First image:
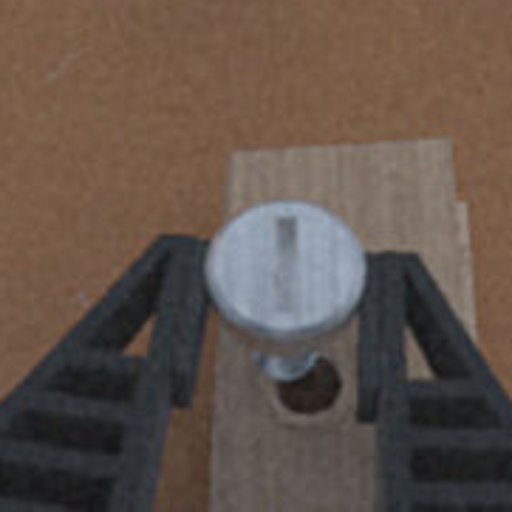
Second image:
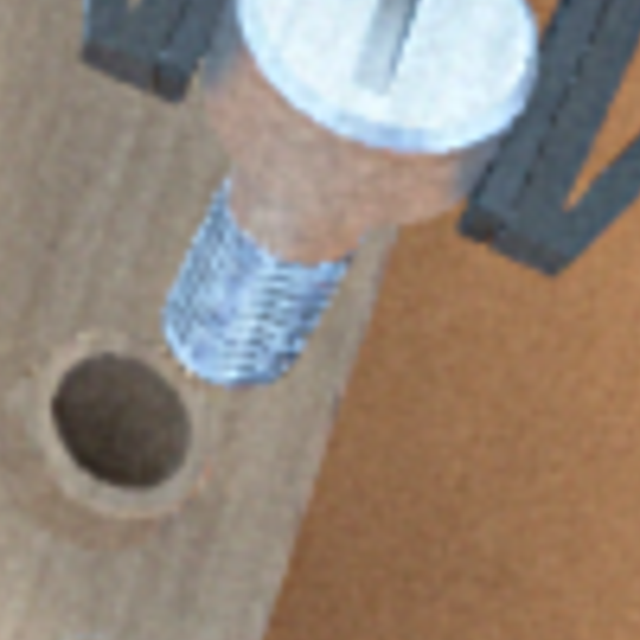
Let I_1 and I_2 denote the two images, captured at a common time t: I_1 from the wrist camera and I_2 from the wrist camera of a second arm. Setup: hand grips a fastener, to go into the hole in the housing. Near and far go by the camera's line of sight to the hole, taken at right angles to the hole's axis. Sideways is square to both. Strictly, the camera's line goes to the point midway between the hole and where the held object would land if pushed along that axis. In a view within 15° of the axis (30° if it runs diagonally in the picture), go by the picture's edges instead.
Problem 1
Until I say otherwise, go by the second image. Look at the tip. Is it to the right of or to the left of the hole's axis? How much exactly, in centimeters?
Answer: 0.10 cm right
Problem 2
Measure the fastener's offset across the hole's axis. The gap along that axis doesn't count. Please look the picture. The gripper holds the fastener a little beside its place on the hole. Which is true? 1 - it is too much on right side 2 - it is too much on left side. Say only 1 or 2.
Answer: 1
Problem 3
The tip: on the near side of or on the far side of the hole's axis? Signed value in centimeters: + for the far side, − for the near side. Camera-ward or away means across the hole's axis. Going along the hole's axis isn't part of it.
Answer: -0.01
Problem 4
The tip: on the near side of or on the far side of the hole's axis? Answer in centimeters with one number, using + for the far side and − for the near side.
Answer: -0.01
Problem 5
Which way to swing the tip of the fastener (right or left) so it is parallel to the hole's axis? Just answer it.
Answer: Left
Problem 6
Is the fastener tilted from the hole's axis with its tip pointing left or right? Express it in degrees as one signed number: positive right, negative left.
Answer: 9
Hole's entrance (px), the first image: (308,384)
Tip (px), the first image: (284,350)
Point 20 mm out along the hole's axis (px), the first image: (283,337)
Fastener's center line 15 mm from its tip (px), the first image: (284,311)
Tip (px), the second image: (230,331)
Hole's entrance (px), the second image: (122,421)
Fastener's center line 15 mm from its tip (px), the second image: (308,179)
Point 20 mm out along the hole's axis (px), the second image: (266,265)
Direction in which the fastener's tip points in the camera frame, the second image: [-0.18, 0.53, 0.83]
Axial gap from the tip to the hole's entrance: 1.37 cm
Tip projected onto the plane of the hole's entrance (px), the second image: (134,435)
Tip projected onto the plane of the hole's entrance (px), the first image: (301,381)
